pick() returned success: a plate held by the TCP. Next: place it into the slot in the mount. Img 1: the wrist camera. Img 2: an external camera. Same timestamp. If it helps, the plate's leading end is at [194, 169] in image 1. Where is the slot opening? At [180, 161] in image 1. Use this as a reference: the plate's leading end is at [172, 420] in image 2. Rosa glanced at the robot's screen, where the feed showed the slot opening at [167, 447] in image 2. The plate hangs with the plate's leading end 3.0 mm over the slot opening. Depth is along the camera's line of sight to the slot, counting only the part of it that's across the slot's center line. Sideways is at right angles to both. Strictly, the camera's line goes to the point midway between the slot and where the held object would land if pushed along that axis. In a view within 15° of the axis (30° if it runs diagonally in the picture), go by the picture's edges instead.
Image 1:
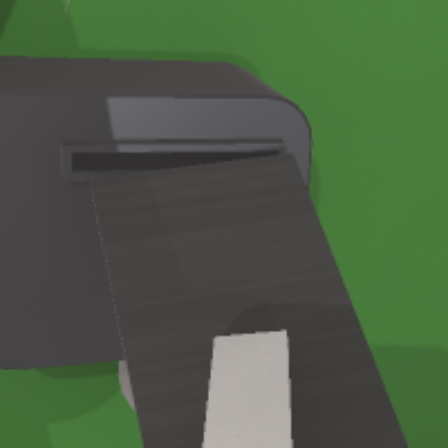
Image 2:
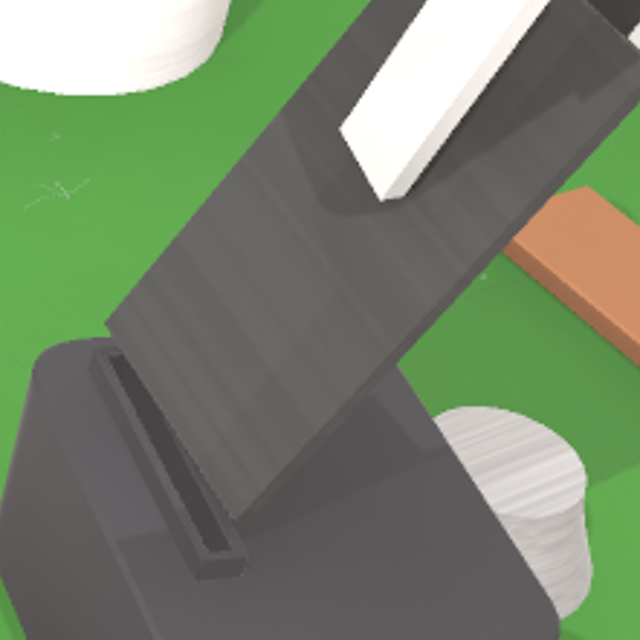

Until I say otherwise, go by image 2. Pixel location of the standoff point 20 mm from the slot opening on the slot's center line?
[200, 335]
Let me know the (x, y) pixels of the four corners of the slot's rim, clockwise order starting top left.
[107, 354], [129, 352], [232, 548], [209, 550]
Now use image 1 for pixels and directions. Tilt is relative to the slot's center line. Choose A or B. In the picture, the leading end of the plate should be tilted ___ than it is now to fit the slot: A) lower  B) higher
A
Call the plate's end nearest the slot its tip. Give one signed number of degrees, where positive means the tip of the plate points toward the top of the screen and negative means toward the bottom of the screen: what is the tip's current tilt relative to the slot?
25
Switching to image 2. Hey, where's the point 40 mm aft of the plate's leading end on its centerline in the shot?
[364, 201]
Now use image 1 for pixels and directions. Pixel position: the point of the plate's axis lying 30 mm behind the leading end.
[229, 287]
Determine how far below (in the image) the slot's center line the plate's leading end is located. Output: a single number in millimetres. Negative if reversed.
1
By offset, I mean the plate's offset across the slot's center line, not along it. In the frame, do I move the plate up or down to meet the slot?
up
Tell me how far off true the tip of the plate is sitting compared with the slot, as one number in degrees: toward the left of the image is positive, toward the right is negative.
-3°
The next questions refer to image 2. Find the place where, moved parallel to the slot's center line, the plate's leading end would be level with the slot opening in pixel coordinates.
[167, 436]
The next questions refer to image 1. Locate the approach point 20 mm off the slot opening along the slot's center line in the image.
[206, 192]
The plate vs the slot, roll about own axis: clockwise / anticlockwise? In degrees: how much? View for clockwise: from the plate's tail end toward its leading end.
Anticlockwise, 8 deg
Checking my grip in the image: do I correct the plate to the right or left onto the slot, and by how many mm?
Left, 2 mm
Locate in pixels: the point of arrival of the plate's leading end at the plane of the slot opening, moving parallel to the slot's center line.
[190, 165]
